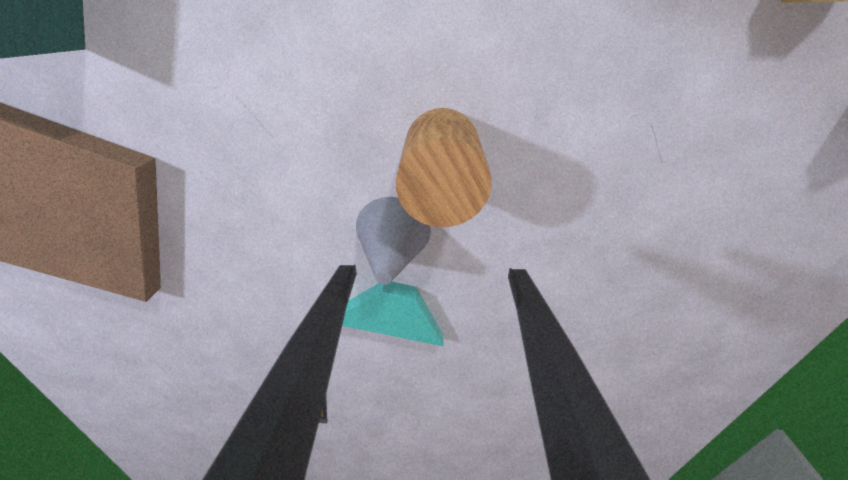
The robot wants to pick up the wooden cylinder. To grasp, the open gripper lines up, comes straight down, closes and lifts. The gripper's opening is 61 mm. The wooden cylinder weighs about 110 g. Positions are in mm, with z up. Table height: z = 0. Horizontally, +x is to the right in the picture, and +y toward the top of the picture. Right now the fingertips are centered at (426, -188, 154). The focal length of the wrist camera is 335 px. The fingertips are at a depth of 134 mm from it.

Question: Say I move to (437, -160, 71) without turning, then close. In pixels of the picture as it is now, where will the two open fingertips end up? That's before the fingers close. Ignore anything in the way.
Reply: (398, 135) and (508, 137)

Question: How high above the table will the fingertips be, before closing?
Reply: 71 mm

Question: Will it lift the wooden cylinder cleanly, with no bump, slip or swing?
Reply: No.
